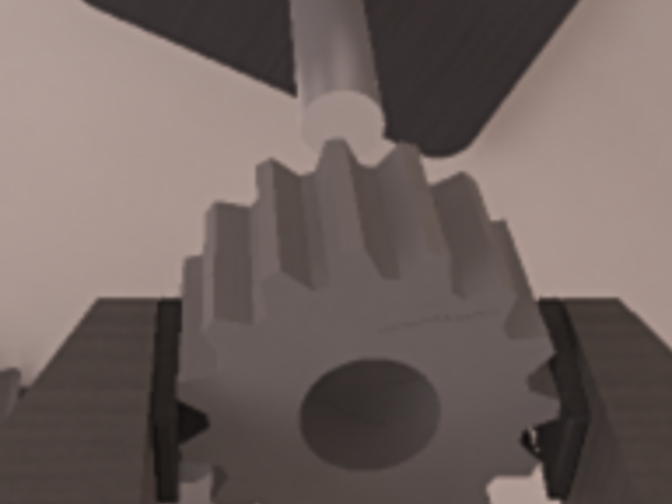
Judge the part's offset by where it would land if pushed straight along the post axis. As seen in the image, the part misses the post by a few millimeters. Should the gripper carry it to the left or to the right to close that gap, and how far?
To the right, 1.1 mm

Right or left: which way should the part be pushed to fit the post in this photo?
It should be pushed to the right.

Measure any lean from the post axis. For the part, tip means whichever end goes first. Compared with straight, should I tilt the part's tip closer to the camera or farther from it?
Closer to the camera.

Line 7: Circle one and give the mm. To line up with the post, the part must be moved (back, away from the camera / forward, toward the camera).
Back, away from the camera, 2.5 mm

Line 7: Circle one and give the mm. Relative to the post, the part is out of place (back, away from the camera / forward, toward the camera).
Forward, toward the camera, 2.5 mm
